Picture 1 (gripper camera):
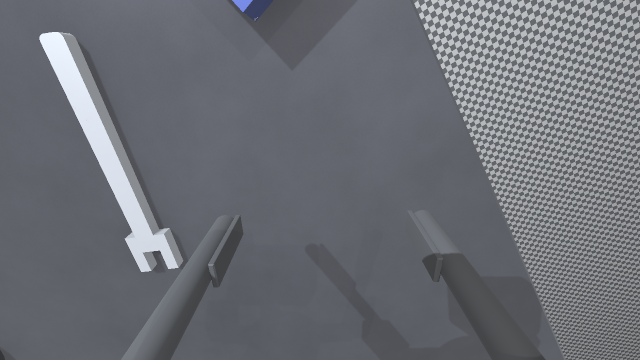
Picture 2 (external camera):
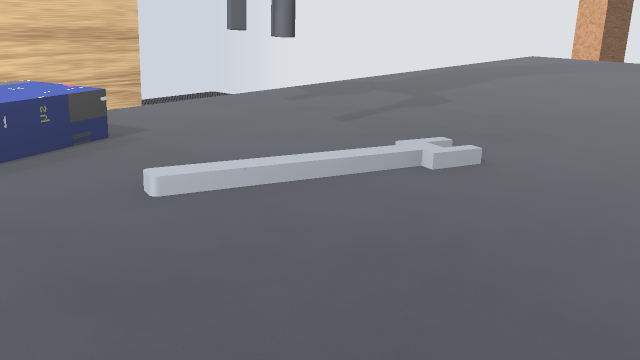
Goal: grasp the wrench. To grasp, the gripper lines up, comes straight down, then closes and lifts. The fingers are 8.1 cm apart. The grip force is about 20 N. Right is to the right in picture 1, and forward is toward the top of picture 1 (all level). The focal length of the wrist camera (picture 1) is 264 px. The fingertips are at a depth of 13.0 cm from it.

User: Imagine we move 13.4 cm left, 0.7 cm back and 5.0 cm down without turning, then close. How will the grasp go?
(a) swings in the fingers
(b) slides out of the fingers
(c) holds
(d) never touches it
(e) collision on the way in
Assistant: c

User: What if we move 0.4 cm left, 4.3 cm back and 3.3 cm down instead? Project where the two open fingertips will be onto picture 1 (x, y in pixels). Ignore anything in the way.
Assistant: (256, 252) and (377, 249)

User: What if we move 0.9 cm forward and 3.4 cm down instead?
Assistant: (255, 181) and (390, 177)
